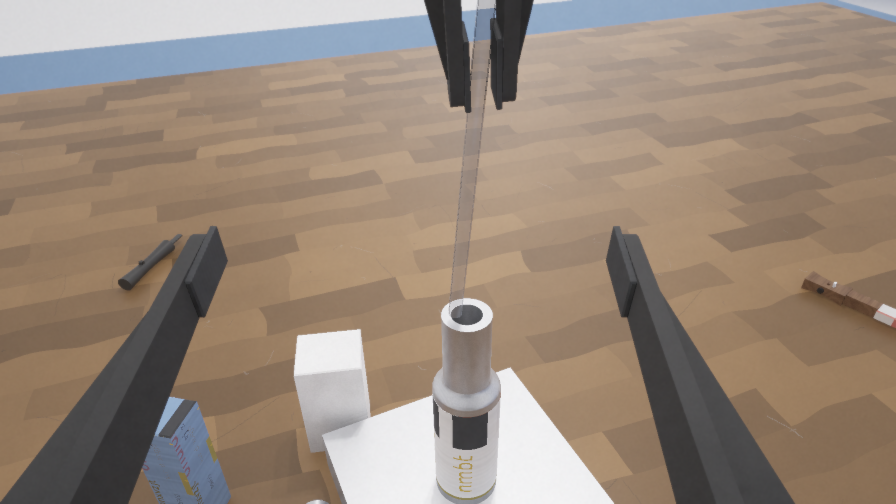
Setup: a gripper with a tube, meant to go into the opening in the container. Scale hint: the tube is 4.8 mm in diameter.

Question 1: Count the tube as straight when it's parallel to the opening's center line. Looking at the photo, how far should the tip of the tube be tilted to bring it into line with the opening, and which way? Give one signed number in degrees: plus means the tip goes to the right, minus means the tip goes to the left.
4.7°

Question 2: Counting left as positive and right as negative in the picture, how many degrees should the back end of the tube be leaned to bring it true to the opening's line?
4.7°

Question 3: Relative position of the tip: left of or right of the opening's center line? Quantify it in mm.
left, 4.2 mm

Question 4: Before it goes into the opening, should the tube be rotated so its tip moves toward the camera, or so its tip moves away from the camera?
It should be rotated so its tip moves toward the camera.

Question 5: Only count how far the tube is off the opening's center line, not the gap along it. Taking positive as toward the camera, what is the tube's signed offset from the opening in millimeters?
+2.9 mm

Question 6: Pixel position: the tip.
[455, 313]

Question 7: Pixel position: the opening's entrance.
[466, 314]

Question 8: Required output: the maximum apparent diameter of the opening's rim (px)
32 px

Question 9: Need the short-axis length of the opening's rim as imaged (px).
21 px

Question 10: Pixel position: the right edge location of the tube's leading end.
[461, 313]

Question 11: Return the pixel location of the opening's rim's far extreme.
[466, 304]

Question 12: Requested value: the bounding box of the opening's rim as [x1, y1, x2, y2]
[450, 304, 483, 325]

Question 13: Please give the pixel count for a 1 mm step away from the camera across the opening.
1.8

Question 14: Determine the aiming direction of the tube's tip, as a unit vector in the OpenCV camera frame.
[-0.07, 0.78, 0.62]

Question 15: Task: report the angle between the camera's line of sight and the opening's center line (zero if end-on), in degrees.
49.8°

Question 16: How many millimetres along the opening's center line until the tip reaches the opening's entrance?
3.0 mm

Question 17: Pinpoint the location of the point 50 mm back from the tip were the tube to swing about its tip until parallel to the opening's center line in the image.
[453, 186]

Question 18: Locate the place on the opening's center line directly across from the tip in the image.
[466, 308]

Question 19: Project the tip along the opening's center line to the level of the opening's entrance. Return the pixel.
[455, 319]
